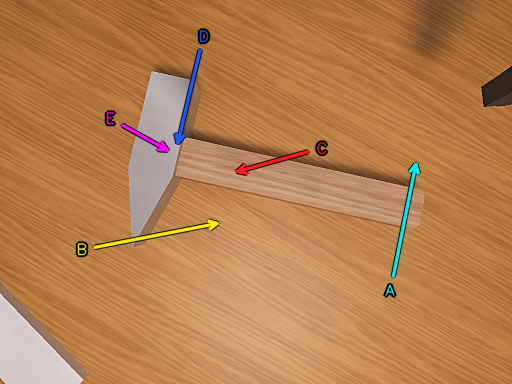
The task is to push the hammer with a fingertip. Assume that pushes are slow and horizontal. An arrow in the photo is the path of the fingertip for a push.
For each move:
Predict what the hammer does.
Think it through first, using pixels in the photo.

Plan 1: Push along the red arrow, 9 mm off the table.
Center of mass: (174, 150)
Path: (307, 151) to (237, 171)
Looking along the push, its line passes 26 mm left of the center of mass.
Pushing on the left turns it clockwise.
Answer: It slides, and turns clockwise by about 20° (seen from above).
